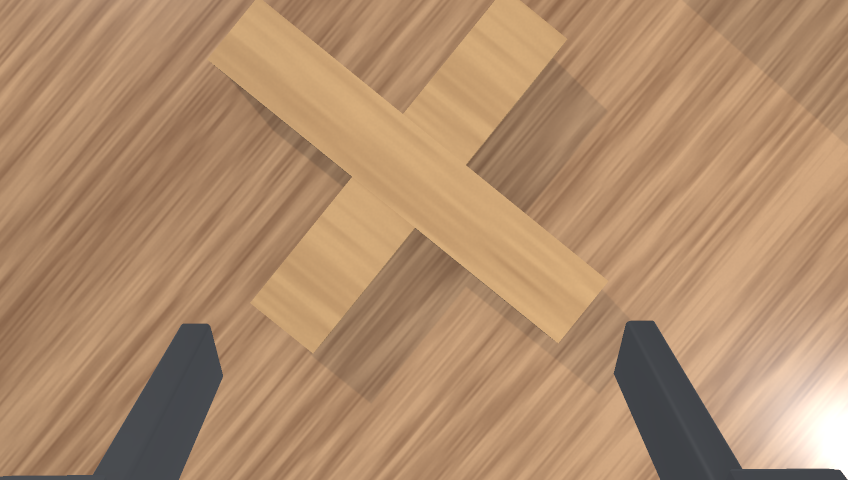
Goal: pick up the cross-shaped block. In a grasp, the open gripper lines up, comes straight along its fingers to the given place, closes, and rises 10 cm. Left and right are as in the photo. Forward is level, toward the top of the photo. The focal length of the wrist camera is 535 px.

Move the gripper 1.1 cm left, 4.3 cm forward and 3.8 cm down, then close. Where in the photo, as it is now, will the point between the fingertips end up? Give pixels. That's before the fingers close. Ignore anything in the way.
(381, 175)

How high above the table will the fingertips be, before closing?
1.0 cm

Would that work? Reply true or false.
true
